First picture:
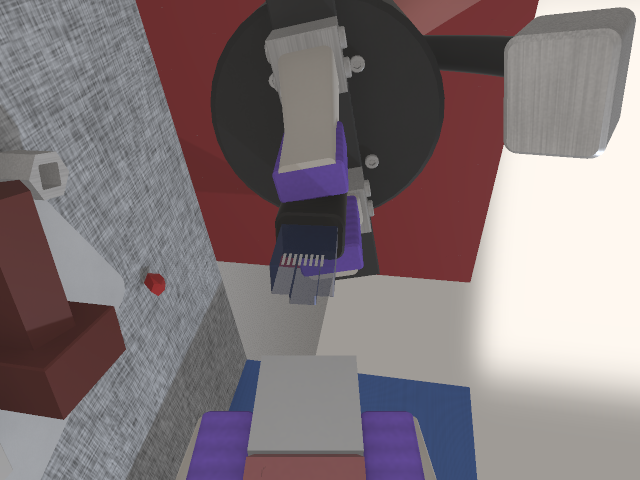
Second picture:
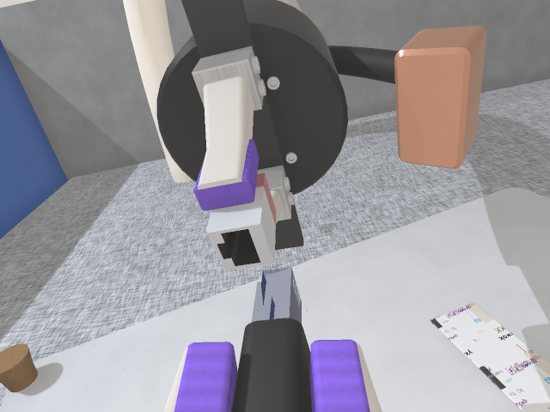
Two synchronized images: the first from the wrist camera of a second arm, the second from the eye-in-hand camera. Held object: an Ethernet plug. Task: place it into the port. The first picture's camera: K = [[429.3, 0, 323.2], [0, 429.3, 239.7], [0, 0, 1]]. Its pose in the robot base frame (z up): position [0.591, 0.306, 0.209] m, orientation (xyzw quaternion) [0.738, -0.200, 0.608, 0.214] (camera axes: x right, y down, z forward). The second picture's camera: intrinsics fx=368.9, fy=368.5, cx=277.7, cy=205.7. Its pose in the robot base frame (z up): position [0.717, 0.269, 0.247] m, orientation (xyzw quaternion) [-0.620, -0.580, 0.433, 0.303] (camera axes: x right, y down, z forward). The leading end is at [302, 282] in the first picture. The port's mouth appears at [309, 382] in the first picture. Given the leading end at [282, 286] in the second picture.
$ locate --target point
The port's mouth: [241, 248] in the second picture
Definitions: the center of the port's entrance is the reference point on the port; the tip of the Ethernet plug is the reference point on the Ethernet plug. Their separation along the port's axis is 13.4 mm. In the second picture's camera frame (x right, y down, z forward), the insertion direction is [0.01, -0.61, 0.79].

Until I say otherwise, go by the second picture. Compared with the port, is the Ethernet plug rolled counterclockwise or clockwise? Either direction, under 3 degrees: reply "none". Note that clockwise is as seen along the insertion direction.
none

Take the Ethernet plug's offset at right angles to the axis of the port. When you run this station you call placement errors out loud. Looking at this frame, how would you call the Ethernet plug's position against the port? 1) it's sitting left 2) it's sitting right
2

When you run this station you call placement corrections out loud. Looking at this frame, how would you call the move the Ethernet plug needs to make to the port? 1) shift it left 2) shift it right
1

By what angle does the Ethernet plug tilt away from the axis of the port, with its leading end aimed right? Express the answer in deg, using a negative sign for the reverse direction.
3

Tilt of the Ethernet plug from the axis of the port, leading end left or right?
right

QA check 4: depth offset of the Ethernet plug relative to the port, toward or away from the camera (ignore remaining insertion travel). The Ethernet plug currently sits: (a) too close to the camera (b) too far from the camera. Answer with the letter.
a

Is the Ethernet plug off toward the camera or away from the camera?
toward the camera

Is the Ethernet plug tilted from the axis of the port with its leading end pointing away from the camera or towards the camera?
away

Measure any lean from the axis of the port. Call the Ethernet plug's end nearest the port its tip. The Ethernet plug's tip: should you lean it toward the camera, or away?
toward
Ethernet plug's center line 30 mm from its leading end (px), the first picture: [315, 205]
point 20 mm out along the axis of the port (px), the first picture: [312, 302]
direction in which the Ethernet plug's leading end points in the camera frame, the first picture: [-0.07, 0.53, -0.84]
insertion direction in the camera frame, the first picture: [0.00, 0.56, -0.83]
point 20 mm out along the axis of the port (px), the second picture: [233, 311]
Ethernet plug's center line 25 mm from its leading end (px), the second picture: [275, 390]
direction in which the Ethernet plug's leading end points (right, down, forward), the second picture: [0.06, -0.56, 0.83]
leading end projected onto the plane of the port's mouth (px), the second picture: [283, 246]
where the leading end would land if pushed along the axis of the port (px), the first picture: [298, 337]

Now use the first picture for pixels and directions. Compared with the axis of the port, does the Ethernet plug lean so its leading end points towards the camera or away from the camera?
towards

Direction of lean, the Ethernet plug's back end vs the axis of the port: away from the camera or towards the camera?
away

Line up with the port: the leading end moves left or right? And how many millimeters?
right, 2.2 mm

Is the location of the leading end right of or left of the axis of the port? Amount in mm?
left, 2.2 mm
